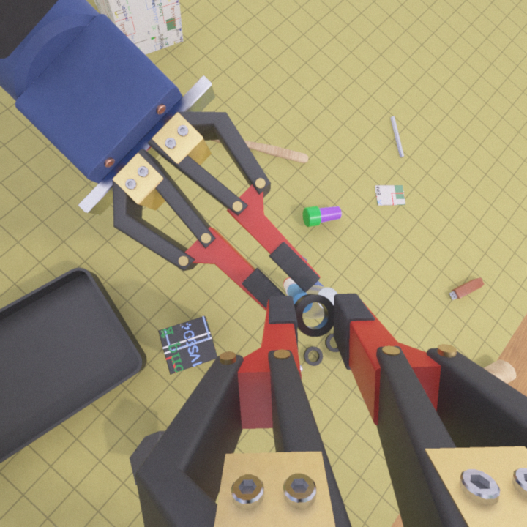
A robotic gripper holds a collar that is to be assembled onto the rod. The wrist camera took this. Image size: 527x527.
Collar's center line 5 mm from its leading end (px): [315, 315]
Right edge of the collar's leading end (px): [331, 313]
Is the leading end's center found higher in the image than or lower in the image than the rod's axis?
Lower
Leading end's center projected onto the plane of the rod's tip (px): [310, 311]
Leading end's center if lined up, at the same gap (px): [303, 304]
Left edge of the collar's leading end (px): [291, 314]
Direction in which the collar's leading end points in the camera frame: [-0.16, 0.00, 0.99]
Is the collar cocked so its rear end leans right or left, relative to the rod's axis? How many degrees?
Right, 11 degrees
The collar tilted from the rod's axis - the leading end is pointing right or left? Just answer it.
Left
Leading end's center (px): [311, 313]
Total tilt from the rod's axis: 11 degrees
